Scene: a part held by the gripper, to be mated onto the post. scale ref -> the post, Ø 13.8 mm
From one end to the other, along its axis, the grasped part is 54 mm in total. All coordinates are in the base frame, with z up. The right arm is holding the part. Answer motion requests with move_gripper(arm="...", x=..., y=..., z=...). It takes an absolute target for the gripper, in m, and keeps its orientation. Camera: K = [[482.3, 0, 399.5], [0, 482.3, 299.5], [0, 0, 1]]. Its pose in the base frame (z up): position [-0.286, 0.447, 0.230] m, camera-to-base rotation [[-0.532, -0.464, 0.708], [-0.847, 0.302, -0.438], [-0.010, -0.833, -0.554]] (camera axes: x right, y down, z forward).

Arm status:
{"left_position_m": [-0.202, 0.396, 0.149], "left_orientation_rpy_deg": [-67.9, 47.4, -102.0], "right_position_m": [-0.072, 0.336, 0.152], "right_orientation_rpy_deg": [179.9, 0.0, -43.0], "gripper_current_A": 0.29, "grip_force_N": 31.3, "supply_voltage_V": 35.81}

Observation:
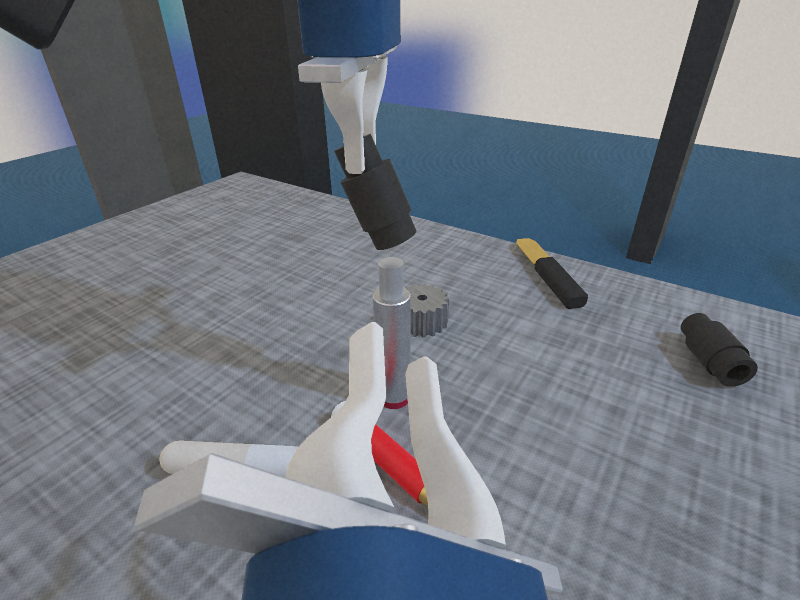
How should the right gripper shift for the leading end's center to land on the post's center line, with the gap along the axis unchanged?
move_gripper(arm="right", x=-0.073, y=0.340, z=0.152)

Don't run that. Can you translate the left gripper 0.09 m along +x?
move_gripper(arm="left", x=-0.112, y=0.396, z=0.149)
